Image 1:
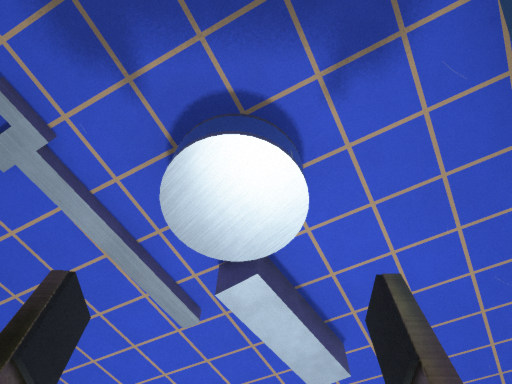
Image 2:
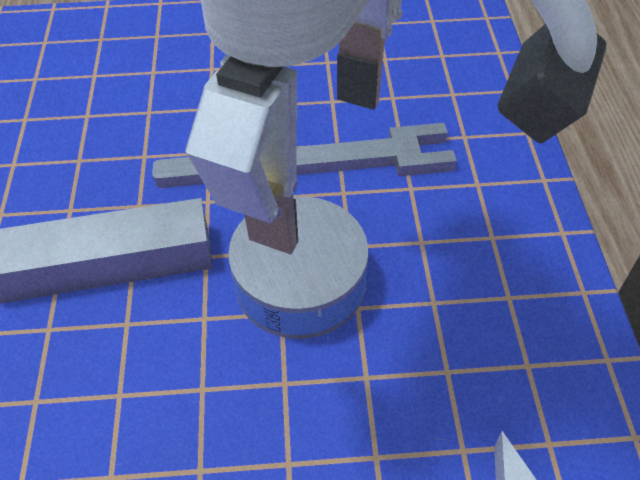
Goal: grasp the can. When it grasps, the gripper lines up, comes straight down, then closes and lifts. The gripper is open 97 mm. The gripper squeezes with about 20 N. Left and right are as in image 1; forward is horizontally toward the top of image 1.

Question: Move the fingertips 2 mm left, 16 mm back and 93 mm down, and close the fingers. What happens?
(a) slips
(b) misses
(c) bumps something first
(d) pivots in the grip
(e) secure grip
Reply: e
